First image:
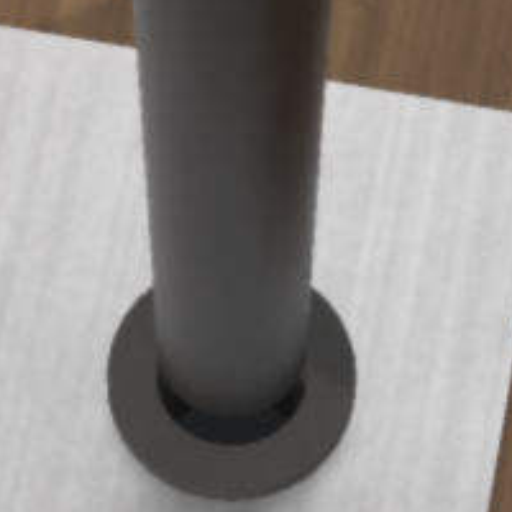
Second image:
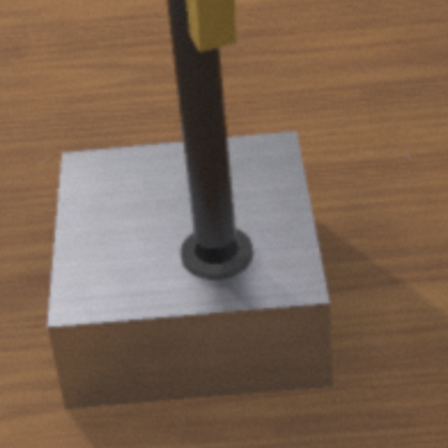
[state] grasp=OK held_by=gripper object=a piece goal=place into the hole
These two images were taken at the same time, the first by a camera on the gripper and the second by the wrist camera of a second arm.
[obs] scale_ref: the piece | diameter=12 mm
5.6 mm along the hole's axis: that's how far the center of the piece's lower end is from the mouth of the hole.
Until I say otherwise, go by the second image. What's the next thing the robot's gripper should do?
It's lined up and straight, so push it straight in.
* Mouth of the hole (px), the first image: (231, 374)
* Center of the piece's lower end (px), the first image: (231, 346)
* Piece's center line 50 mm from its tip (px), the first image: (232, 29)
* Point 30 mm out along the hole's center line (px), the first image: (229, 213)
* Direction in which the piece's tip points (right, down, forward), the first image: [0.00, 0.26, 0.97]
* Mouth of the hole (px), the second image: (216, 249)
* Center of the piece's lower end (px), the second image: (215, 234)
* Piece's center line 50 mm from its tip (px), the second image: (199, 87)
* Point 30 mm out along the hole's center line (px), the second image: (207, 165)
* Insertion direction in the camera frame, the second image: [0.11, 0.85, 0.52]
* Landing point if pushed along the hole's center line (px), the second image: (216, 249)
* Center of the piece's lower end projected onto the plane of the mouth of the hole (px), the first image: (232, 373)
